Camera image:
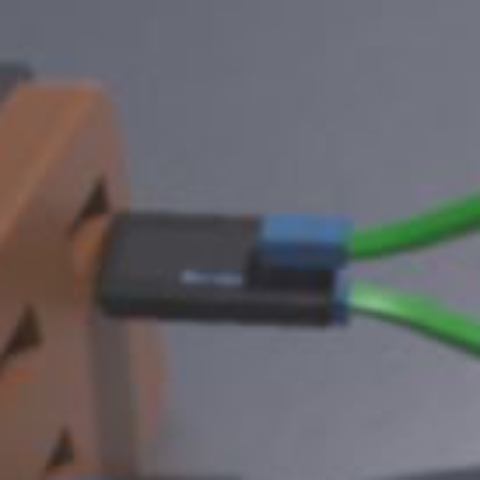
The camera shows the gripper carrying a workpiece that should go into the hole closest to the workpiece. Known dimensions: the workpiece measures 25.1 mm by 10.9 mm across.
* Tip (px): (106, 264)
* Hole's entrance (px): (90, 223)
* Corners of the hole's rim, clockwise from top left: (102, 172), (111, 213), (78, 278), (67, 234)
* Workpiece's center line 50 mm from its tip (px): (307, 272)
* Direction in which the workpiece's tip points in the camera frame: [-1.00, -0.04, 0.06]
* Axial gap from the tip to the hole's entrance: 1.4 mm
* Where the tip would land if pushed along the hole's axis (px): (101, 264)
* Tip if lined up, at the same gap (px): (96, 223)
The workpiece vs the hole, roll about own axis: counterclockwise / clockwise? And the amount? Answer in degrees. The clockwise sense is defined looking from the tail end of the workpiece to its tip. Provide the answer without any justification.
Counterclockwise, 19.1°
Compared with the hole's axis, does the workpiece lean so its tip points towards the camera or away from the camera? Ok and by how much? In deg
Towards, 4.4°
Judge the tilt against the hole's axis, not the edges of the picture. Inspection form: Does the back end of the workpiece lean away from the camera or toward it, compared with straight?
The back end leans 4.4° away from the camera.
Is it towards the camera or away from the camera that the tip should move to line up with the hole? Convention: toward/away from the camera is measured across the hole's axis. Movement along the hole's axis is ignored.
Towards
